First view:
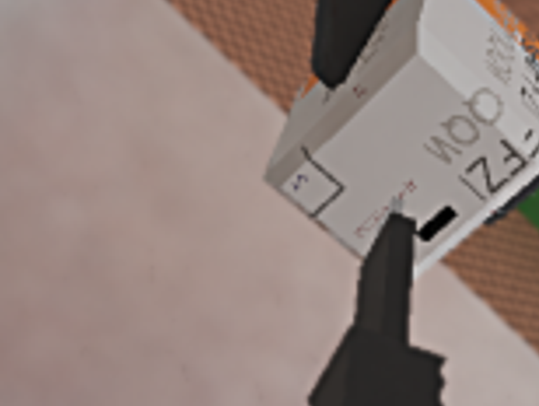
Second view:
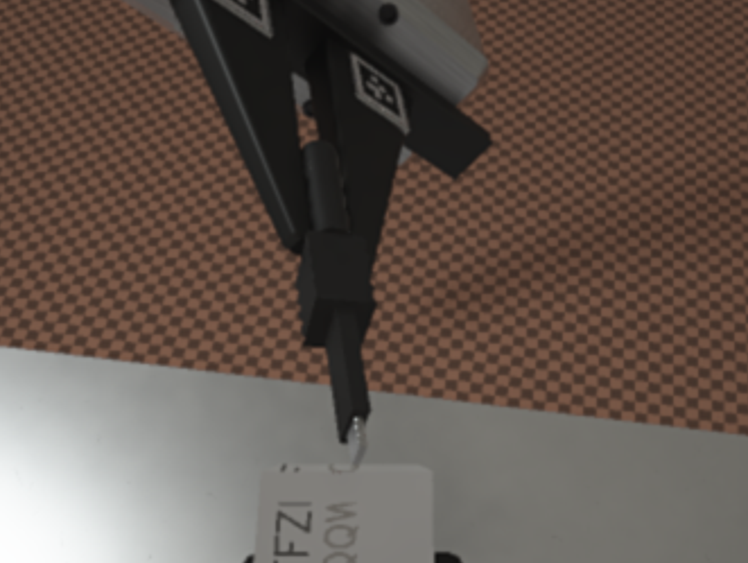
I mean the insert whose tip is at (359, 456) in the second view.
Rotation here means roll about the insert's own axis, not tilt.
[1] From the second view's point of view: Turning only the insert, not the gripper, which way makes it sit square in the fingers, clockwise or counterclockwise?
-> Clockwise
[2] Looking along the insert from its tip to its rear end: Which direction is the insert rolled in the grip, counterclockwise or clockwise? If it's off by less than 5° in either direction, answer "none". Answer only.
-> Counterclockwise
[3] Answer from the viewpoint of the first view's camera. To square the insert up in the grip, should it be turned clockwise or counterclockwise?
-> Counterclockwise
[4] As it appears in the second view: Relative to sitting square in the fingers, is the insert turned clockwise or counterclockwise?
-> Counterclockwise
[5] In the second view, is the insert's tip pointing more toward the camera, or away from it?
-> Toward
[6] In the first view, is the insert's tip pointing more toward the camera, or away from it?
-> Away
